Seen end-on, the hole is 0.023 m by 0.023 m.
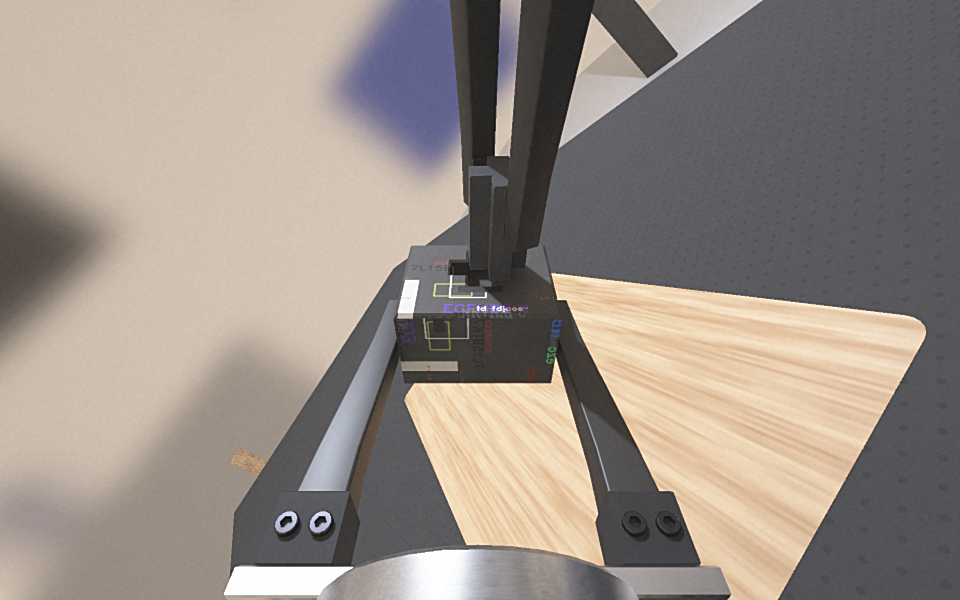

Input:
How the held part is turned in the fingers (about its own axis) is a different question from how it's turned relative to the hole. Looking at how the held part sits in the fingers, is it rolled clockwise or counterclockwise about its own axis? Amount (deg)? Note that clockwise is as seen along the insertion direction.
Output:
clockwise, 20.9°
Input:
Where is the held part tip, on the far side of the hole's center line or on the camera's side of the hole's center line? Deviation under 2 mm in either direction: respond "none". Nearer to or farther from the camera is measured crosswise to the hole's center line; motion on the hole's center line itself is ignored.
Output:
none
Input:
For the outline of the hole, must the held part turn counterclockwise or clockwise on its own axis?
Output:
clockwise
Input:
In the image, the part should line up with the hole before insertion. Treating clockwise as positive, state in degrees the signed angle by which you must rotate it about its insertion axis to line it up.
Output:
+4.9°
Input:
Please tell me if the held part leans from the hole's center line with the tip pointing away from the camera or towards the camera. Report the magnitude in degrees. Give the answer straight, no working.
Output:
away, 5.6°
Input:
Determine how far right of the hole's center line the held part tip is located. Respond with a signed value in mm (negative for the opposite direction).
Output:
6.4
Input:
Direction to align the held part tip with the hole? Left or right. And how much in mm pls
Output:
left, 6.4 mm
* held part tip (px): [496, 263]
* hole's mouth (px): [479, 267]
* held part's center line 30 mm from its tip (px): [500, 194]
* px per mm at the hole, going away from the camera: 1.4
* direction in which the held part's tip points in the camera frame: [-0.02, 0.72, 0.70]
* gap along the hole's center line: 2.4 mm
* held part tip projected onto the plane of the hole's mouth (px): [496, 268]
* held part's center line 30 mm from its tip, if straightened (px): [498, 190]
